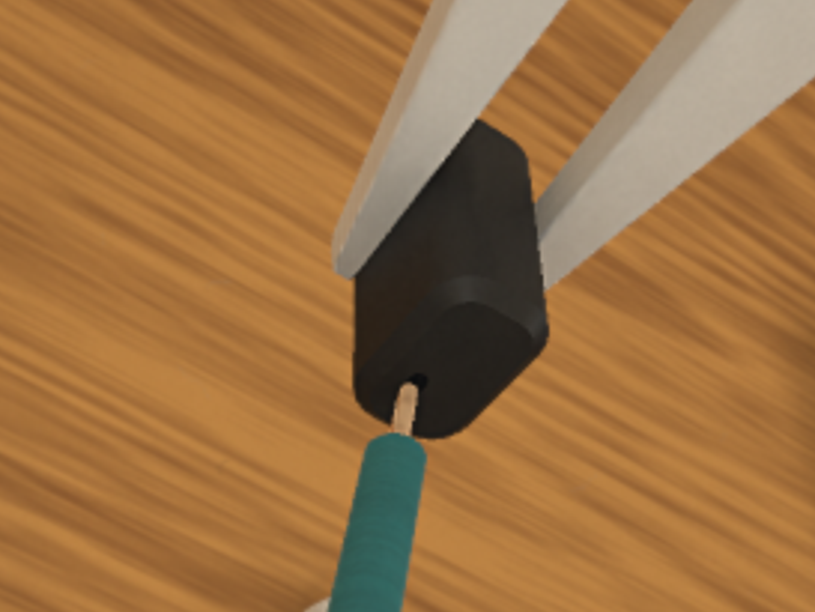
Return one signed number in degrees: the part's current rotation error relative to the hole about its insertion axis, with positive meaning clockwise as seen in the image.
-21
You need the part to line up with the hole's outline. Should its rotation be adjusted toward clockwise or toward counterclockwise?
It should be adjusted toward clockwise.
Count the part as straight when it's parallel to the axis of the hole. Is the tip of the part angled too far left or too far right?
Too far right
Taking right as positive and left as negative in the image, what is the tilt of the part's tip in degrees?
10°
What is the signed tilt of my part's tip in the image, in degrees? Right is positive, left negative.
10°
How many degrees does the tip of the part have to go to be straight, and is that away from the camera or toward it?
4°, away from the camera
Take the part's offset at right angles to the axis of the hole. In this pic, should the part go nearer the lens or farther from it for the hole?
Nearer
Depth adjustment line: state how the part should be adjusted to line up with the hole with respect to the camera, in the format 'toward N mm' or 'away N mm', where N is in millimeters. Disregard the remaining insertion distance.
toward 0.8 mm
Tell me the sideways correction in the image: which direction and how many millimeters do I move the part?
Right, 0.6 mm
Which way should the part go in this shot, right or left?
It should go right.
